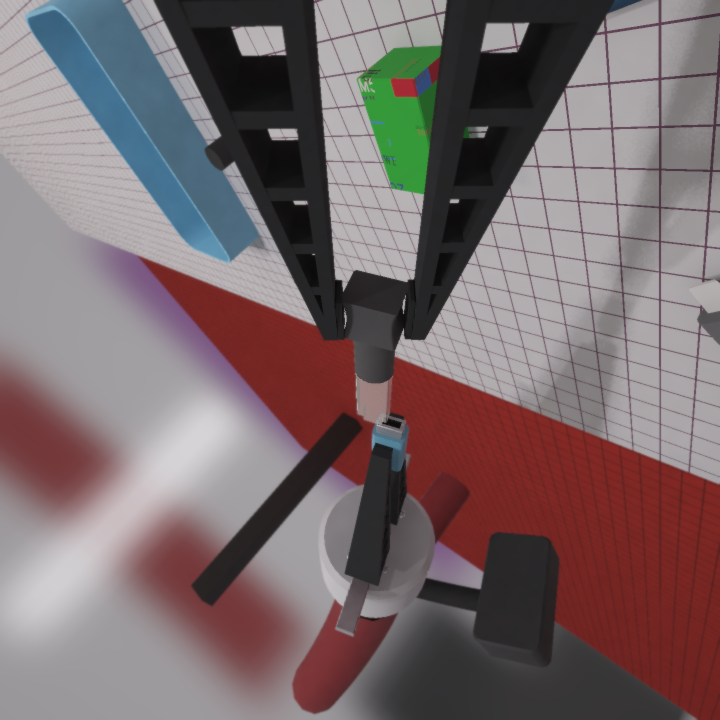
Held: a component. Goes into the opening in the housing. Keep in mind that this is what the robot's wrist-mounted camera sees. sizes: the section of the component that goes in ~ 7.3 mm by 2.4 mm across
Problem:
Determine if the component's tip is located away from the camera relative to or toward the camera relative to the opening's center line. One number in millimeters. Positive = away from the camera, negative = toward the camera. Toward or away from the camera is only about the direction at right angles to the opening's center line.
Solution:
-2

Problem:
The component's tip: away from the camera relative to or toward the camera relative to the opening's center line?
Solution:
toward

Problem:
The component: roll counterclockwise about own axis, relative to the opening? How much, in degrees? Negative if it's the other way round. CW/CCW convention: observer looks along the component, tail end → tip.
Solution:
0

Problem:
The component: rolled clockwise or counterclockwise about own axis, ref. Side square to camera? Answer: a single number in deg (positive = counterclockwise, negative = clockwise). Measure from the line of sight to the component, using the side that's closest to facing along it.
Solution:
-18

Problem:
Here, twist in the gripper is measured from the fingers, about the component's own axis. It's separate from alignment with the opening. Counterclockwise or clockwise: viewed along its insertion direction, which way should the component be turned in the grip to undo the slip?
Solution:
It should be turned counterclockwise in the grip.

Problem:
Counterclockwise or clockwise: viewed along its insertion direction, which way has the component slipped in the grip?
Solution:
It has slipped clockwise in the grip.

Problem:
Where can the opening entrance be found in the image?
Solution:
(391, 422)

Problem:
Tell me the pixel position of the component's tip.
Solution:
(373, 419)

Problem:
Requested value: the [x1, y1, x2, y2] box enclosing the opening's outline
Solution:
[380, 416, 401, 428]

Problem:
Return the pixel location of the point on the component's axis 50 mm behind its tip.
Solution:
(374, 341)

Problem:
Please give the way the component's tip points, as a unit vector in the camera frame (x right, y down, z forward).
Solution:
[0.02, 0.58, 0.82]

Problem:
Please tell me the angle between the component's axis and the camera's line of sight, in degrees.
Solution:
28°

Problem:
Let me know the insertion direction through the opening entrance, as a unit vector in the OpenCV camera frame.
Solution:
[0.01, 0.58, 0.82]

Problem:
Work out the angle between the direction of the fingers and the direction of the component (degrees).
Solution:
5°

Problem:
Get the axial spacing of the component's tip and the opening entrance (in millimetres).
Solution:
4 mm

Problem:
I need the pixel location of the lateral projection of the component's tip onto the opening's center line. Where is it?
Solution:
(391, 417)

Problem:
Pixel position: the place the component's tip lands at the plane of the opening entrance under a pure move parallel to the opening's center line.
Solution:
(373, 425)
